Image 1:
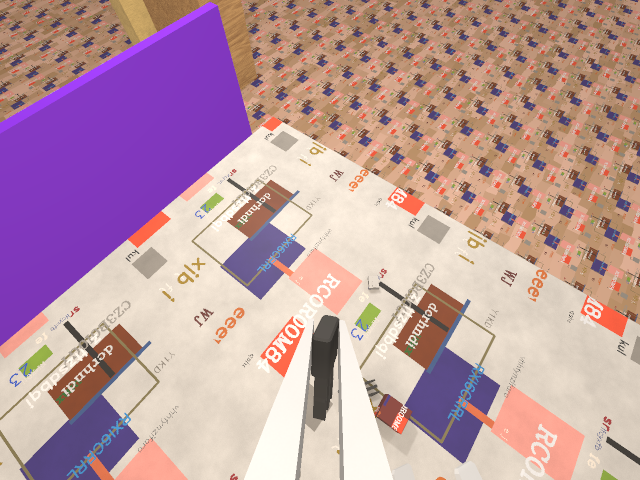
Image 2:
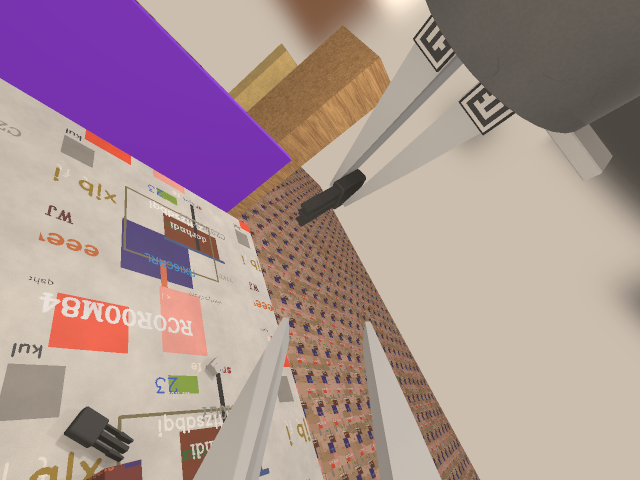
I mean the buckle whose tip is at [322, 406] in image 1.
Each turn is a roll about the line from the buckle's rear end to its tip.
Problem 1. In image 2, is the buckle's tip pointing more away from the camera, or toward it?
Toward
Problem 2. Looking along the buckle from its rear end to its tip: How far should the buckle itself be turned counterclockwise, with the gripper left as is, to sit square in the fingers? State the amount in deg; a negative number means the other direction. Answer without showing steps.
13
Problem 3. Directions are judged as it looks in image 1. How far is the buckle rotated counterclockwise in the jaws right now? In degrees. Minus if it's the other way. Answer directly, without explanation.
-13
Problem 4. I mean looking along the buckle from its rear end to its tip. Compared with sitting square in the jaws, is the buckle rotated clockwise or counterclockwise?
Clockwise
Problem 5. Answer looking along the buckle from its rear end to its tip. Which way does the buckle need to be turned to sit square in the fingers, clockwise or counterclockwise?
Counterclockwise
